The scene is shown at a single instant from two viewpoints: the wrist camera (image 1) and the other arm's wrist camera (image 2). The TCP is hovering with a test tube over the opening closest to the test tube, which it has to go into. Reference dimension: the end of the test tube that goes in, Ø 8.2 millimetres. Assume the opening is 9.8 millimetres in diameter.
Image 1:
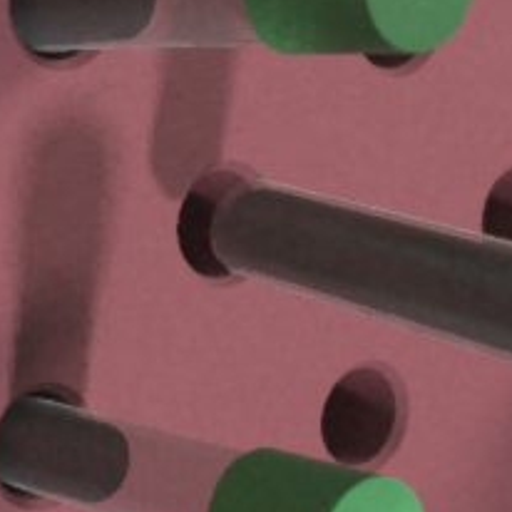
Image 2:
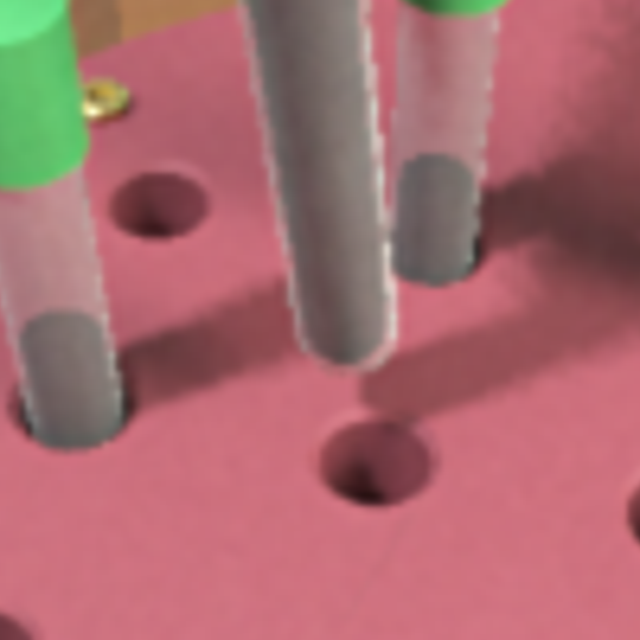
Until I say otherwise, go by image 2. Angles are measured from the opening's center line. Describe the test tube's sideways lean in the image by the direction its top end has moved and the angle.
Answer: Left, 5.8°
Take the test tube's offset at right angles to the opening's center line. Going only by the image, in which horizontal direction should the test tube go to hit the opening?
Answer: Rightward
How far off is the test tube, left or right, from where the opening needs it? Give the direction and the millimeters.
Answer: 2.6 mm left
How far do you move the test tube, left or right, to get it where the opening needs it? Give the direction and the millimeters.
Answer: 2.6 mm right
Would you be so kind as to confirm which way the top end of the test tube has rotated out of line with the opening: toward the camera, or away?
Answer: Toward
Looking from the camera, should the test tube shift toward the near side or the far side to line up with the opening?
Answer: Near side
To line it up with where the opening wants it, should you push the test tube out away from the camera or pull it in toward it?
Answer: Pull in
